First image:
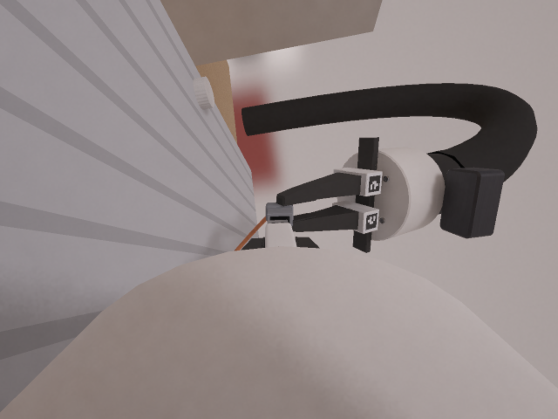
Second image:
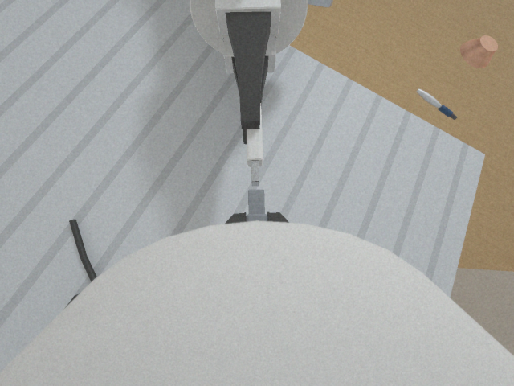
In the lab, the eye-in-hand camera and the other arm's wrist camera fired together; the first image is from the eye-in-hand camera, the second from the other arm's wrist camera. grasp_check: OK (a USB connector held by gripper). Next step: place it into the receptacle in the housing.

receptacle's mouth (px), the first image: (279,220)
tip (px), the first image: (277,223)
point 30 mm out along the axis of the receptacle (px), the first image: (281,238)
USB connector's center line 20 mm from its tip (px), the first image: (279,235)
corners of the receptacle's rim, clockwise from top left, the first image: (269,216), (289,215), (290,223), (269,224)
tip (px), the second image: (255,183)
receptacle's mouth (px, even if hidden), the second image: (256,192)
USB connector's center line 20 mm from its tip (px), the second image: (254,150)
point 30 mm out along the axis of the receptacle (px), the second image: (255,142)
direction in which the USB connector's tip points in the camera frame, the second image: [0.02, 0.98, -0.18]
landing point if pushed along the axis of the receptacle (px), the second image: (255,193)
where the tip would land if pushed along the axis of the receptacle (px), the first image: (277,220)
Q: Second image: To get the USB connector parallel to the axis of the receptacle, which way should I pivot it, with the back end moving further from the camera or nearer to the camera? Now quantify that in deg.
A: 2° further
